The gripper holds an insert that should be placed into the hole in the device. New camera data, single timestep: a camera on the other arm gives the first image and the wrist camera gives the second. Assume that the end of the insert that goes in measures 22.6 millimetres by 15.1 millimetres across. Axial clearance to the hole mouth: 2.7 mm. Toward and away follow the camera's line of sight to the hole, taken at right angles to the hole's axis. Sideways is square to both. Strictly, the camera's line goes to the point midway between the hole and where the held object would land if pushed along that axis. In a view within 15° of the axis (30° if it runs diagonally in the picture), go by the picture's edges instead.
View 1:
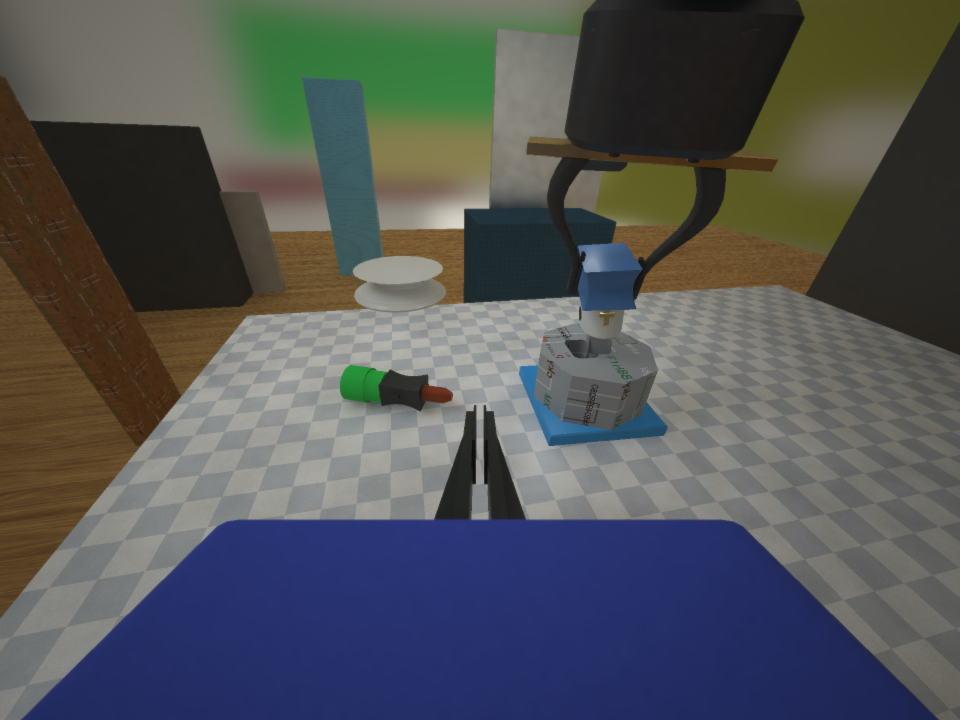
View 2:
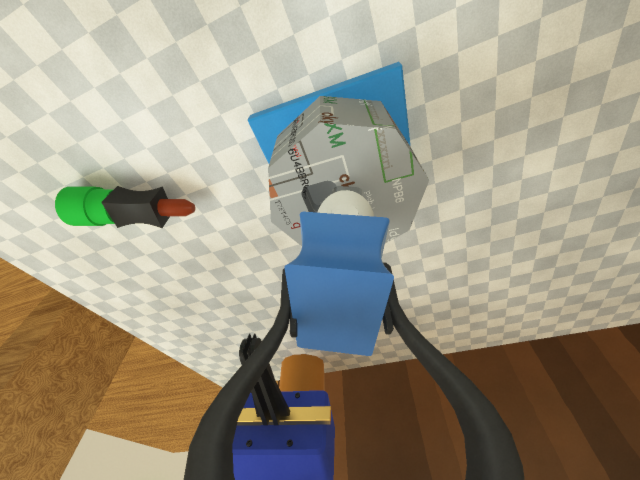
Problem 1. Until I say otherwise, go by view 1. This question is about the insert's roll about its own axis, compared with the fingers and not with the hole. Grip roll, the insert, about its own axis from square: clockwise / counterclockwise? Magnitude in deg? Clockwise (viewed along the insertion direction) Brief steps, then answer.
Across its tip, its midline runs from [587, 346] to [608, 345]
Square in the fingers, that would run from [587, 346] to [608, 345]
So it's rolled about 0°
So: 0°
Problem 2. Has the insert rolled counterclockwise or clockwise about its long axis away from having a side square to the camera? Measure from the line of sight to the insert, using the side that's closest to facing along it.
Counterclockwise
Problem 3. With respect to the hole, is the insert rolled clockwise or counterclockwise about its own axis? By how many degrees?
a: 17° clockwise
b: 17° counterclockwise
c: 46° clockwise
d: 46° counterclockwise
a
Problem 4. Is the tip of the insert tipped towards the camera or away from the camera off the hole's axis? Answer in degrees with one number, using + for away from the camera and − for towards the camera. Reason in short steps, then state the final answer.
If it were straight, the insert would be seen about 62° from end-on
It's seen about 59° from end-on
Its rear end leans 62 - 59 = 3° towards the camera, so its tip points away from the camera
So: 3
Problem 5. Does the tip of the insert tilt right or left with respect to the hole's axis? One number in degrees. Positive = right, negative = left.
7
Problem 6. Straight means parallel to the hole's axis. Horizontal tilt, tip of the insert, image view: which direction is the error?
Right
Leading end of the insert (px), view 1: [598, 346]
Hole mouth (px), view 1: [581, 348]
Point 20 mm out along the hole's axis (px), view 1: [586, 323]
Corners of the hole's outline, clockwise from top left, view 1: [562, 340], [585, 339], [600, 357], [575, 359]
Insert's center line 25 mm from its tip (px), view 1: [601, 314]
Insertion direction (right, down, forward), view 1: [-0.03, 0.84, 0.54]
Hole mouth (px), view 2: [324, 204]
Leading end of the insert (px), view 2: [346, 204]
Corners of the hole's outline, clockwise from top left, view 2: [298, 188], [334, 178], [347, 218], [315, 226]
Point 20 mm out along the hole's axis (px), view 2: [324, 229]
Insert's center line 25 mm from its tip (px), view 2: [343, 238]
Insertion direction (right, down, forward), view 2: [0.00, -0.68, 0.74]
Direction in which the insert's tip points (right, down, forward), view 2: [0.13, -0.70, 0.71]
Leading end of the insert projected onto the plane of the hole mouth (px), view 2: [346, 201]
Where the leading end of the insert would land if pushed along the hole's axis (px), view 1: [597, 349]
